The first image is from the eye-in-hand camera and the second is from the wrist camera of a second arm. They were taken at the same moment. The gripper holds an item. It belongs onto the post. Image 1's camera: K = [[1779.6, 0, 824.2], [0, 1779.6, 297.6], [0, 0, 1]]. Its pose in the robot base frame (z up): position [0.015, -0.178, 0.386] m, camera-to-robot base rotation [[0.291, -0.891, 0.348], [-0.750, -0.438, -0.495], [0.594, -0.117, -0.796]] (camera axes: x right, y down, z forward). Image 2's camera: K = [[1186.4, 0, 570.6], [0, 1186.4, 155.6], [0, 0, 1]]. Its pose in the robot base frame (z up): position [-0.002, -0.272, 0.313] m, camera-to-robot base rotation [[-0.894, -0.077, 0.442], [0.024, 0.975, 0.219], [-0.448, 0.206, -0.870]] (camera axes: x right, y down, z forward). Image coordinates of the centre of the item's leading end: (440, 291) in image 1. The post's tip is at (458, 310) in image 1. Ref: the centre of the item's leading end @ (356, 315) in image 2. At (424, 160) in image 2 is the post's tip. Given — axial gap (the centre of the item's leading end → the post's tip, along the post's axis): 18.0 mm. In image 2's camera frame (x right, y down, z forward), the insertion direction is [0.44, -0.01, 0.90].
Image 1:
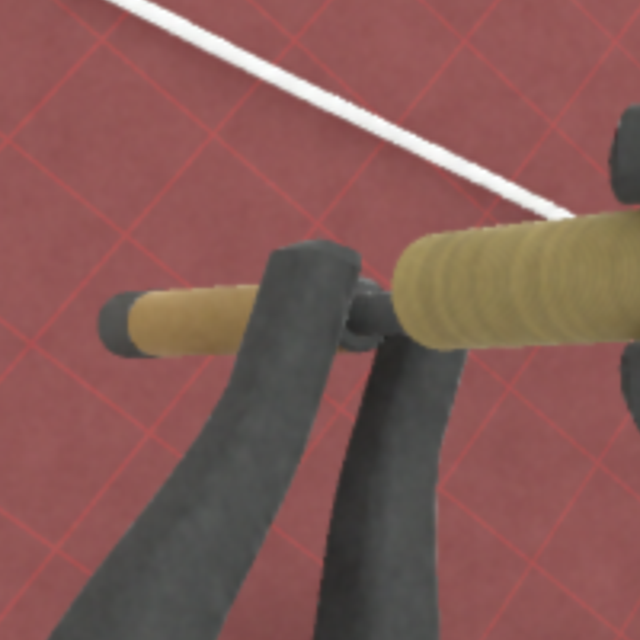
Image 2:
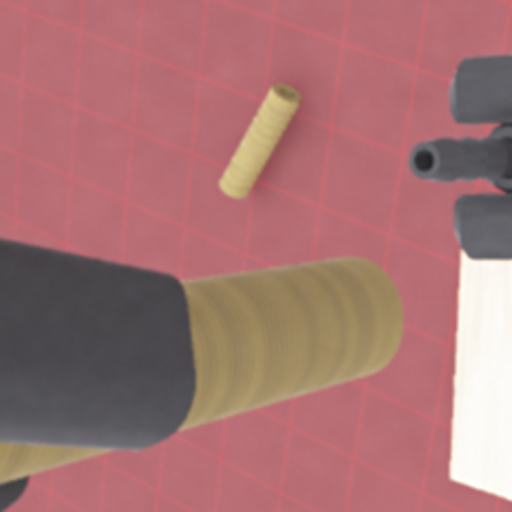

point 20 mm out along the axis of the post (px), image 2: (304, 164)
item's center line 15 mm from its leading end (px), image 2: (242, 340)
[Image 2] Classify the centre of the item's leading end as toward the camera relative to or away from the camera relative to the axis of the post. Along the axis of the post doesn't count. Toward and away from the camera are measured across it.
toward
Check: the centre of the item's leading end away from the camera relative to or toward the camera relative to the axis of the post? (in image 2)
toward
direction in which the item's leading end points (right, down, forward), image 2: [0.46, -0.02, 0.89]
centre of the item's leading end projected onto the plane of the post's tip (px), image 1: (337, 297)
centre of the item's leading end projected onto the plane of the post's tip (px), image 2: (459, 292)
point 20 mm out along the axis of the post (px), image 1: (574, 305)
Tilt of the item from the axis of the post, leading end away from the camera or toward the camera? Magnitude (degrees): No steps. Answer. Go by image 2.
toward, 1 deg
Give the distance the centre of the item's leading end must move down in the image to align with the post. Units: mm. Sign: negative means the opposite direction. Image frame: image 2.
-15
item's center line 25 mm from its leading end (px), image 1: (610, 277)
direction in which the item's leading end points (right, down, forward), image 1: [-0.73, 0.05, 0.68]
